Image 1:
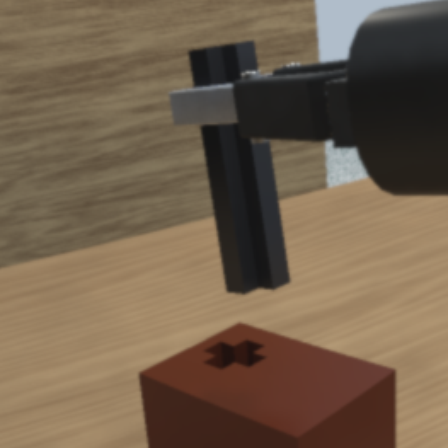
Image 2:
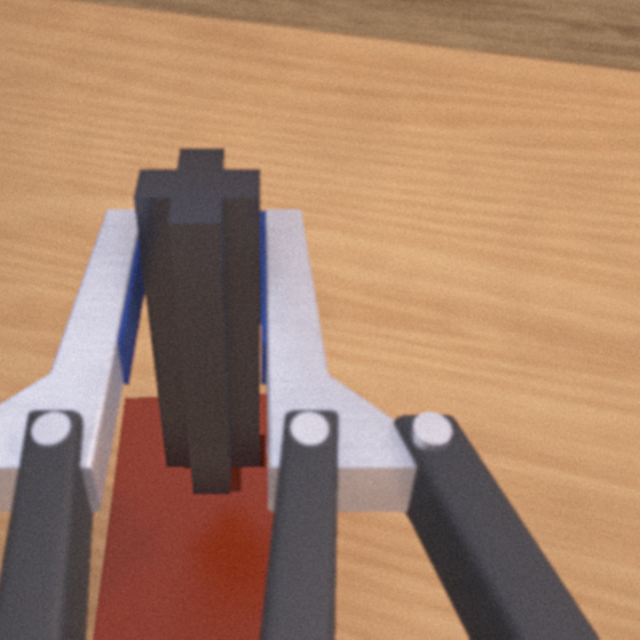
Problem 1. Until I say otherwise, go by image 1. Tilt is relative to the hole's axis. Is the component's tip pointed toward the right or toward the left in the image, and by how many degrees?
Toward the right, 4°
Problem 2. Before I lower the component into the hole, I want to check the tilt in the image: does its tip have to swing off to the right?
No
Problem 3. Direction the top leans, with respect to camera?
Away from the camera.
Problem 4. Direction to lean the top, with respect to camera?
Toward the camera.
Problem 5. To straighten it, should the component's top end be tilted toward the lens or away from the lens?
Toward the lens, 7 degrees.
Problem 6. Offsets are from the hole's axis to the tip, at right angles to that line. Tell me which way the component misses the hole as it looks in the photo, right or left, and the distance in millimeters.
Right, 9 millimeters
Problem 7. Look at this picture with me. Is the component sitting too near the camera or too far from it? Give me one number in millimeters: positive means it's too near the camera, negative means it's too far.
+9 mm
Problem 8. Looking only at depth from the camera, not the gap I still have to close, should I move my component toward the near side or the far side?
Toward the far side.
